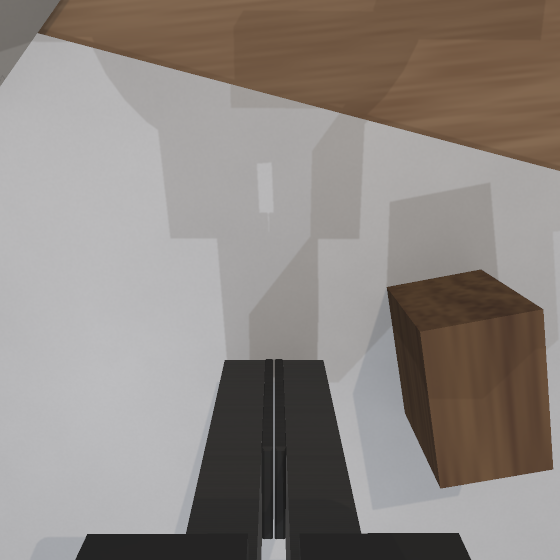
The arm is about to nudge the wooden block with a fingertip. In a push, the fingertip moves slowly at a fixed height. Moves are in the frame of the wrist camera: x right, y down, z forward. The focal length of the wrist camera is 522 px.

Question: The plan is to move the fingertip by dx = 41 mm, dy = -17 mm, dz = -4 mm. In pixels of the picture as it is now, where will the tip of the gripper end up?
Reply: [444, 326]

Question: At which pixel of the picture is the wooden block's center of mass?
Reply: [462, 370]

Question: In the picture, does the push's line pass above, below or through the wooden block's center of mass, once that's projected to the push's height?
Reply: Above it

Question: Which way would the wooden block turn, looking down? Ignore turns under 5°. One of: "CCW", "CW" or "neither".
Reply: CW
